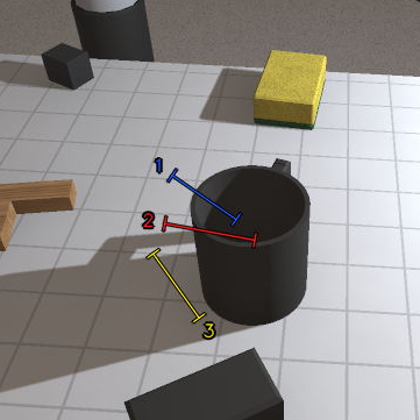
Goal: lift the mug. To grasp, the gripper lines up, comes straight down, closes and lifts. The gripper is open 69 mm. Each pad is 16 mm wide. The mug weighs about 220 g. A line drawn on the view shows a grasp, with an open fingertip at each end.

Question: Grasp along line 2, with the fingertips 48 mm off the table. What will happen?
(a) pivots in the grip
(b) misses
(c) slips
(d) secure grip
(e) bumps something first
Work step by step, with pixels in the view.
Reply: Open fingertips: (164, 223) and (254, 240)
Way in: clear.
The fingers overlap it by 37 mm from their tips.
Width at the pads: 3 mm
Once gripped, the pads press on it head-on.
Weight: about 220 g
Center of mass: (256, 246), 39 mm horizontally from the middle of where it's gripped
The pads can hold that.
Answer: d
